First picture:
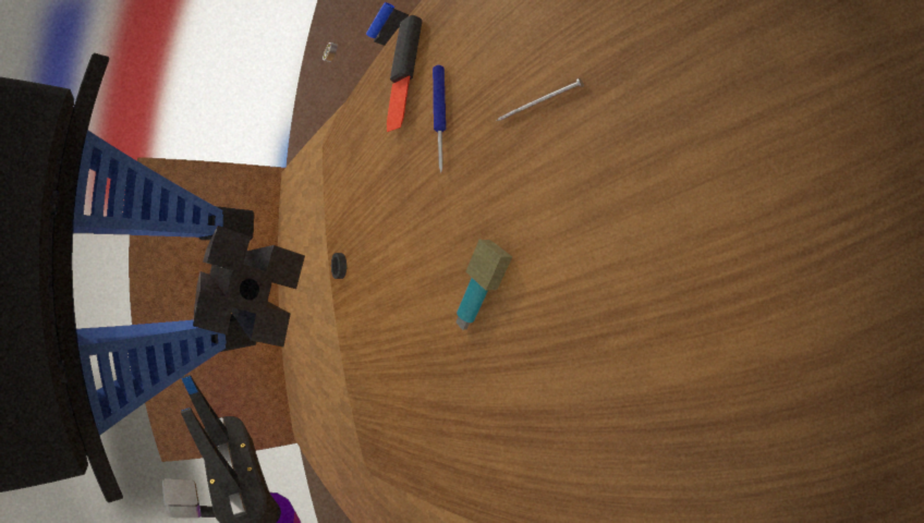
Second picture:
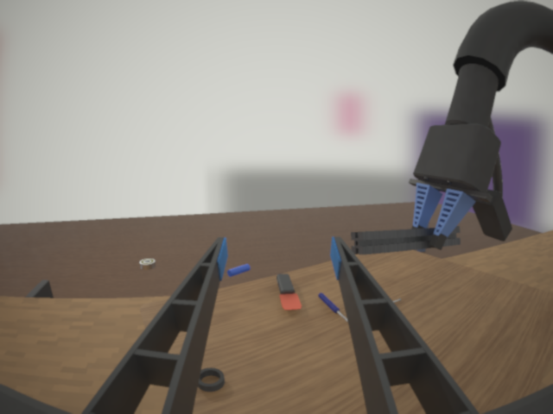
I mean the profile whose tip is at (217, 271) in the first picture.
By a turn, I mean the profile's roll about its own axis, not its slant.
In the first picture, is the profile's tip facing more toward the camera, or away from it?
away
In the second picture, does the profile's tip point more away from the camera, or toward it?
toward
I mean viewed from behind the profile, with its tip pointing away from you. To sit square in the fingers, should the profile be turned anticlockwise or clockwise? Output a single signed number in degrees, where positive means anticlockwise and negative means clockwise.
+17
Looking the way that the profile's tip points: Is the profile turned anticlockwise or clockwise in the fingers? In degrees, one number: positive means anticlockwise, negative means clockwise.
-17
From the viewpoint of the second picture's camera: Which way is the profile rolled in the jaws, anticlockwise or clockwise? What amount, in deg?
anticlockwise, 17°
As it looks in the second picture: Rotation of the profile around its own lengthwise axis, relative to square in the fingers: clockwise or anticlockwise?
anticlockwise
